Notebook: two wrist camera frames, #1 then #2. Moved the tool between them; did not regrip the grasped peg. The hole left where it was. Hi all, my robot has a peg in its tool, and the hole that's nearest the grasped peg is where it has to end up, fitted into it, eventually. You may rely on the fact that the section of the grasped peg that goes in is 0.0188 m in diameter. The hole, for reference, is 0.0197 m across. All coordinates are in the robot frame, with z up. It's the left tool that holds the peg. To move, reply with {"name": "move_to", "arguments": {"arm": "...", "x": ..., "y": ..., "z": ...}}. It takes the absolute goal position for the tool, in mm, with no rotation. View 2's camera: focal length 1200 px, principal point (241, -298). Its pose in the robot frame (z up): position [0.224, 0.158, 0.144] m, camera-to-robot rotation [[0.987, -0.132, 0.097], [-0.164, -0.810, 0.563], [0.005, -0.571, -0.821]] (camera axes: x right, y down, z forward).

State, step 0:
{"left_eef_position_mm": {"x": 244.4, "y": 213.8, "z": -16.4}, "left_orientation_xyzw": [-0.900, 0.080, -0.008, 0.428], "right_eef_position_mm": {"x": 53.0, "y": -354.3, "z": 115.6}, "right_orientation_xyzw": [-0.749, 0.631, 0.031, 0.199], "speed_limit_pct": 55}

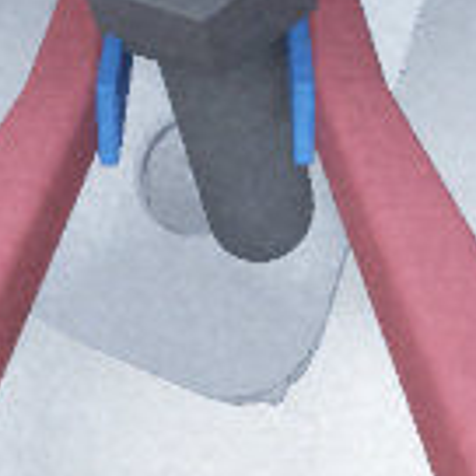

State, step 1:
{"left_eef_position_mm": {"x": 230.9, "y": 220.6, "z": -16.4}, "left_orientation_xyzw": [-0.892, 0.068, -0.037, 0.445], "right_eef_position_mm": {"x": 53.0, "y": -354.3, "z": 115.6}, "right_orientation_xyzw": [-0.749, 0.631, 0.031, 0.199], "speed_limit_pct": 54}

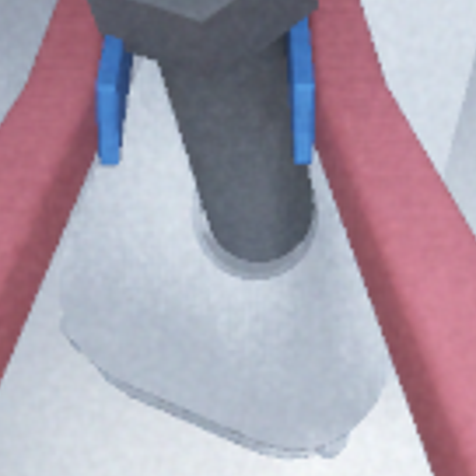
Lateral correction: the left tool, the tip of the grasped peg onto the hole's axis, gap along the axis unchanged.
{"name": "move_to", "arguments": {"arm": "left", "x": 230.0, "y": 220.7, "z": -16.4}}
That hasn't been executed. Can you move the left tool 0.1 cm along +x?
{"name": "move_to", "arguments": {"arm": "left", "x": 231.9, "y": 220.6, "z": -16.4}}
